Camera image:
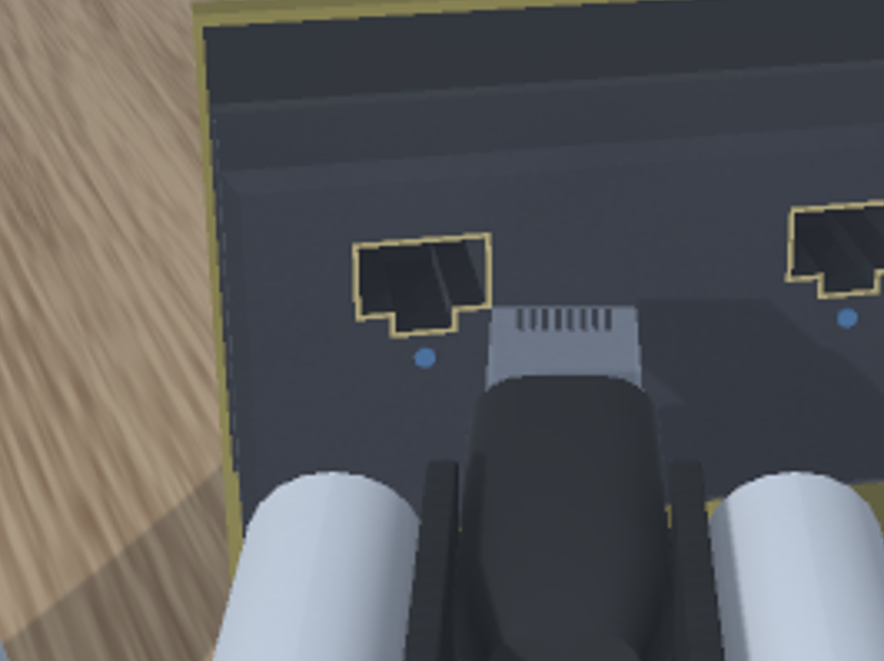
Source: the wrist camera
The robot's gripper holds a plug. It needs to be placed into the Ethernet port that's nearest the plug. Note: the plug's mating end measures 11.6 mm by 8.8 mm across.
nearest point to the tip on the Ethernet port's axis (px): (464, 420)
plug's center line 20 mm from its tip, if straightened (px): (619, 475)
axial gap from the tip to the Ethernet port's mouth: 26.2 mm
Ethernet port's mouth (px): (423, 276)
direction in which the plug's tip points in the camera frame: [0.00, -0.36, 0.93]
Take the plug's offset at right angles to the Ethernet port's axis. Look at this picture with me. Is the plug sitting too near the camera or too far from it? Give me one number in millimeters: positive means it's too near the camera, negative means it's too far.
+3.7 mm
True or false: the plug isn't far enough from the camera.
True
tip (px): (564, 342)
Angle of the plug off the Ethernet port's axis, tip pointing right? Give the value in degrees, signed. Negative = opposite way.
11.0
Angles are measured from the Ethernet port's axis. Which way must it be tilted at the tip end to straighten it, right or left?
left
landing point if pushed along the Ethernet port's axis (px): (508, 208)
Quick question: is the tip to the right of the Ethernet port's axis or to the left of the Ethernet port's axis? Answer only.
right
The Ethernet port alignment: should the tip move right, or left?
left
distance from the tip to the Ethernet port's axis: 10.4 mm
